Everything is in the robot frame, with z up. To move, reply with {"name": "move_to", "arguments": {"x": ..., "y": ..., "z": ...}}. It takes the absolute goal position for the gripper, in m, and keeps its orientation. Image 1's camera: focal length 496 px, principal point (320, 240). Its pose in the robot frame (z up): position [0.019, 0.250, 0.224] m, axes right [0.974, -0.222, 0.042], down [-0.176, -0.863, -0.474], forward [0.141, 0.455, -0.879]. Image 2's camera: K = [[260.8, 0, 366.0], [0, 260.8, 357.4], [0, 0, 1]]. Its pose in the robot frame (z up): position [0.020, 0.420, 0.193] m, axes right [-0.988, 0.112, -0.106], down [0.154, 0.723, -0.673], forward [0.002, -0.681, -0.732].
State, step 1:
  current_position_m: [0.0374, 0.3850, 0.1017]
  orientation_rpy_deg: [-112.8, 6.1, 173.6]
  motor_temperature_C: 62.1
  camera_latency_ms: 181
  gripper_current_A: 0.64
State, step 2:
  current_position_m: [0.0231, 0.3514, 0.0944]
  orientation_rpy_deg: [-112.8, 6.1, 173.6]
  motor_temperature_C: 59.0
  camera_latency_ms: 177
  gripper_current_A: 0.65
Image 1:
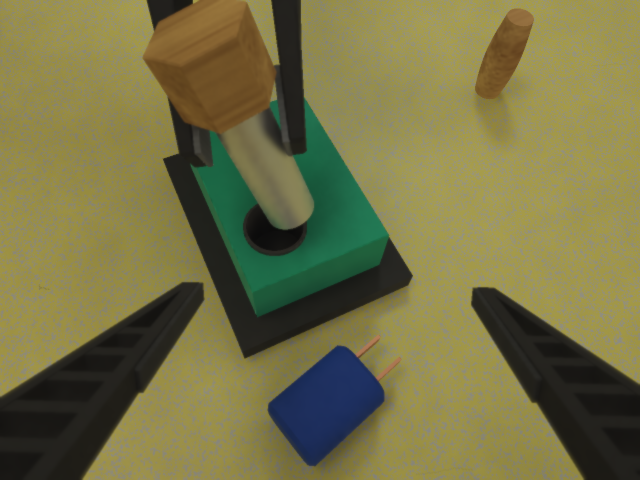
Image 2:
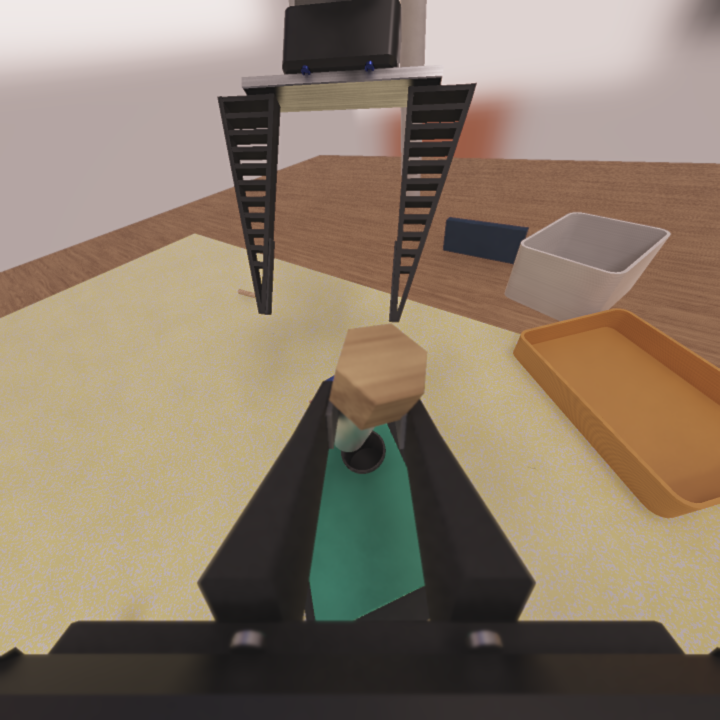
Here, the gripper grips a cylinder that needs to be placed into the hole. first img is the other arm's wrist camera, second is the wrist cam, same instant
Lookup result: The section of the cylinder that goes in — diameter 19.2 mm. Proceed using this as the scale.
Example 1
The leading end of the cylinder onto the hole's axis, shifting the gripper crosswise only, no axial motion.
{"name": "move_to", "arguments": {"x": 0.0169, "y": 0.3544, "z": 0.0944}}

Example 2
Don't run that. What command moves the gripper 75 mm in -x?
{"name": "move_to", "arguments": {"x": -0.0519, "y": 0.3514, "z": 0.0944}}
